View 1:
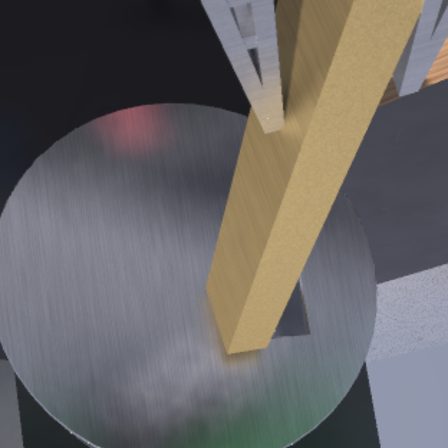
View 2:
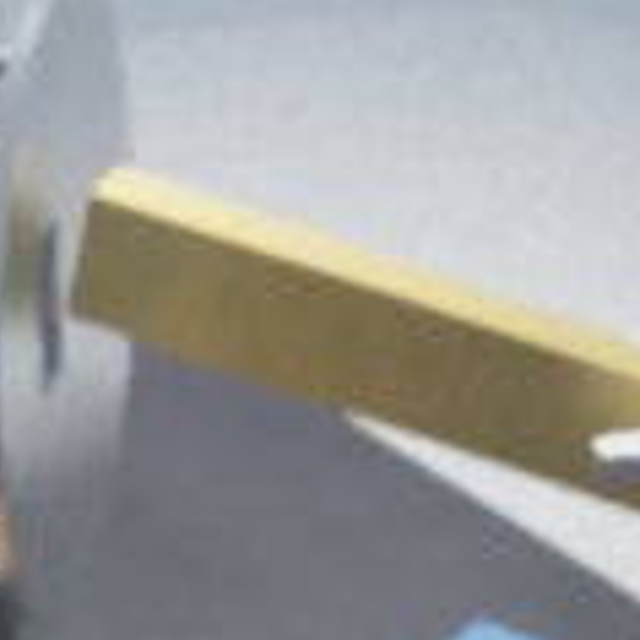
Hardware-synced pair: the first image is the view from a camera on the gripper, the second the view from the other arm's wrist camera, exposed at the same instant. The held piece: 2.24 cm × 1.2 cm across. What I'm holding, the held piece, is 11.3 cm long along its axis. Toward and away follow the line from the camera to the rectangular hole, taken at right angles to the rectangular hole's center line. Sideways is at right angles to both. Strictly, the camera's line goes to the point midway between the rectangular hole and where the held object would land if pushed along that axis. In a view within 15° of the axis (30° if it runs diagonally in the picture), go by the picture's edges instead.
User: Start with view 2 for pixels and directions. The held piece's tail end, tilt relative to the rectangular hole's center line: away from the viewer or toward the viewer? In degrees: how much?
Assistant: Toward, 2.1°
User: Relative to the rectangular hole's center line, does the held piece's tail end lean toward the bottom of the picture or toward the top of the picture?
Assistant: Down
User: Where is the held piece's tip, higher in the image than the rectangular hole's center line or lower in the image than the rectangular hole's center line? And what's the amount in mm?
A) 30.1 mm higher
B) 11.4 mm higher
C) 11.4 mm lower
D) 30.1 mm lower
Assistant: B
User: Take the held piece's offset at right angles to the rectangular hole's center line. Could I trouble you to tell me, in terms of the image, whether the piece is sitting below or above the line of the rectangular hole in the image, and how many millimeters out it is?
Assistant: Above, 11.4 mm
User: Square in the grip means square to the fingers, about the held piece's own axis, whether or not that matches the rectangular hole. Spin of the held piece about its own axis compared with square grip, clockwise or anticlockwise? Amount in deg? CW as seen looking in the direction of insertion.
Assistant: Anticlockwise, 3.8°
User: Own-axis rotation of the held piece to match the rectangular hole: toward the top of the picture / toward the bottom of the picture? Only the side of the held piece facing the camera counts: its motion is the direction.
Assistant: Up
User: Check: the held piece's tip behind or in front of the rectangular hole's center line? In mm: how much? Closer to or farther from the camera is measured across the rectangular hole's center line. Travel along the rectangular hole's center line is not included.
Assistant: Behind, 11.1 mm
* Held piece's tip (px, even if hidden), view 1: (235, 318)
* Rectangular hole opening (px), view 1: (277, 294)
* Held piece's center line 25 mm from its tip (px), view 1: (252, 268)
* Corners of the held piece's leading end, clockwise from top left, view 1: (208, 291), (241, 286), (262, 346), (228, 352)
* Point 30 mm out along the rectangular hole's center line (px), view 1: (296, 258)
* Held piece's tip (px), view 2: (88, 240)
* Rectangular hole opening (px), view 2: (50, 311)
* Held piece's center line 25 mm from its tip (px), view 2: (235, 290)
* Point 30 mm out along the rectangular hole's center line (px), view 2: (246, 321)
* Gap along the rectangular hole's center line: 3.3 mm
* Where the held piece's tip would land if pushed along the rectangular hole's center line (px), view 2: (68, 239)
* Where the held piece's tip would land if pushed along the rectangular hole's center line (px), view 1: (234, 321)
